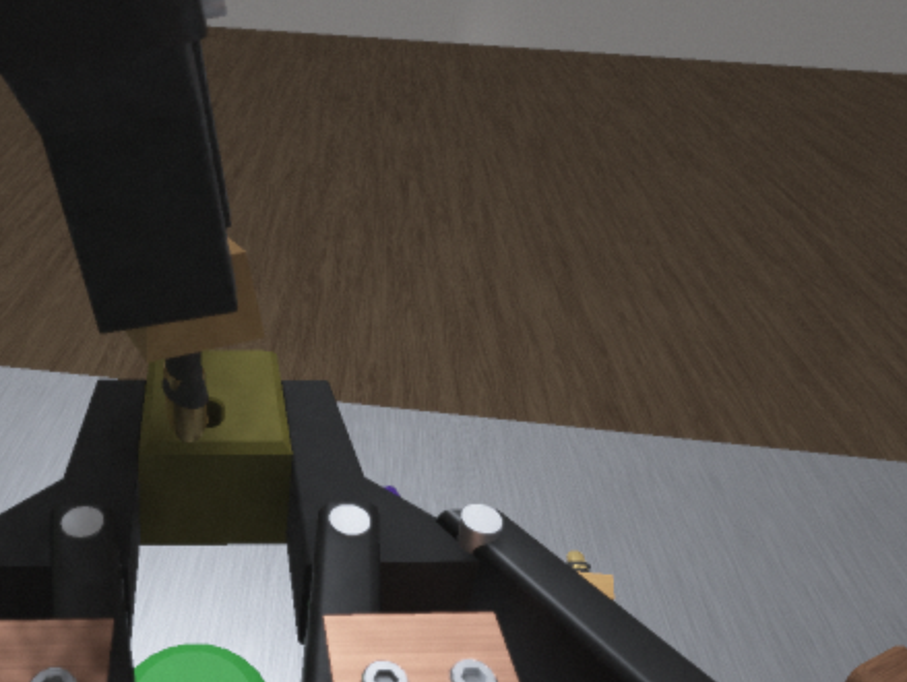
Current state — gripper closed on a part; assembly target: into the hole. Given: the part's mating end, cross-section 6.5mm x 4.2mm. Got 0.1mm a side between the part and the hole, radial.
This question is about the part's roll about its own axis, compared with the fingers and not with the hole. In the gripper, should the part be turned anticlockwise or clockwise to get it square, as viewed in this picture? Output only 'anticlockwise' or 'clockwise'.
clockwise
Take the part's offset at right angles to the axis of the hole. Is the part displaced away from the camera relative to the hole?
No
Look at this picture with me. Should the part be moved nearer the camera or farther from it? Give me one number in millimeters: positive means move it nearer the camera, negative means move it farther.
-8.2 mm
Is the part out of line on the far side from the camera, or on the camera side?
On the camera side, 8.2 mm.
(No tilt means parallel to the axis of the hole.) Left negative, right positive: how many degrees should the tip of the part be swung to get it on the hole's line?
-3°
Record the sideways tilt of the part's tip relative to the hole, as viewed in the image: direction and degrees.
Right, 3°
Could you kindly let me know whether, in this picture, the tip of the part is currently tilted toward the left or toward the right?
The tip is tilted toward the right.
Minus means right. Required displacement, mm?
-2.3 mm
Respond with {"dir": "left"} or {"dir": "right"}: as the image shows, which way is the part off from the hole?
{"dir": "left"}
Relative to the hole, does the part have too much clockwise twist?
No.
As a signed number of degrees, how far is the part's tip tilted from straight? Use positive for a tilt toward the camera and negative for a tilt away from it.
+3°
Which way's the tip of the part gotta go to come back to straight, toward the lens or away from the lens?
Away
